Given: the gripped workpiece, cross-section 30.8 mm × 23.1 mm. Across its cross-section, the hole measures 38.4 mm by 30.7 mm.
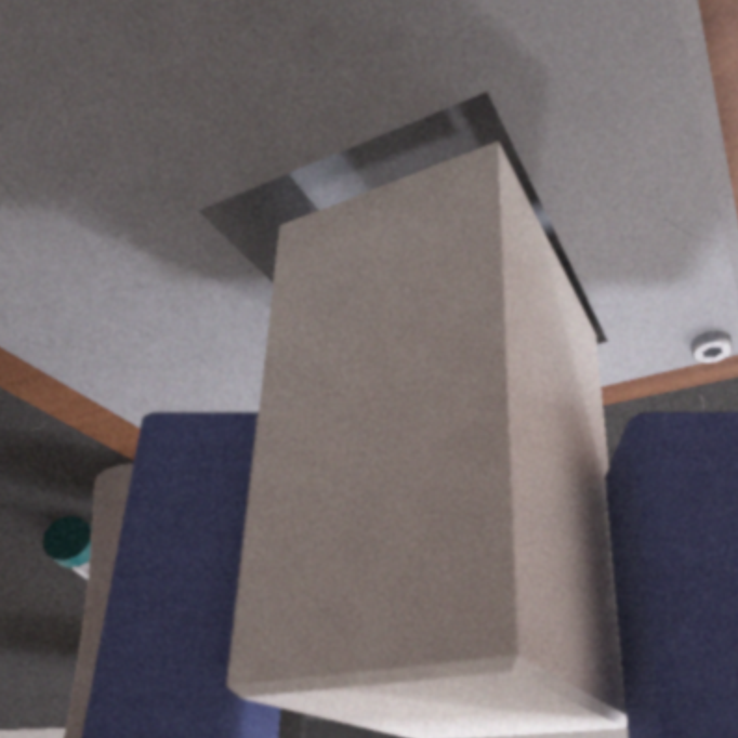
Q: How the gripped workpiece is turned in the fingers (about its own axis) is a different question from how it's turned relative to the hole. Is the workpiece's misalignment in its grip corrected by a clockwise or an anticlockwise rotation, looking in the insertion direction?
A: Clockwise
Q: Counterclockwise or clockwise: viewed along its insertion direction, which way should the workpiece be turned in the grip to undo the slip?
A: It should be turned clockwise in the grip.
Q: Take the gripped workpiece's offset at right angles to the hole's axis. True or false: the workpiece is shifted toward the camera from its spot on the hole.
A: True
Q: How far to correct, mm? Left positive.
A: 2.9 mm
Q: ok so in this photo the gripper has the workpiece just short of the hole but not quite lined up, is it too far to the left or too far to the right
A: too far to the right
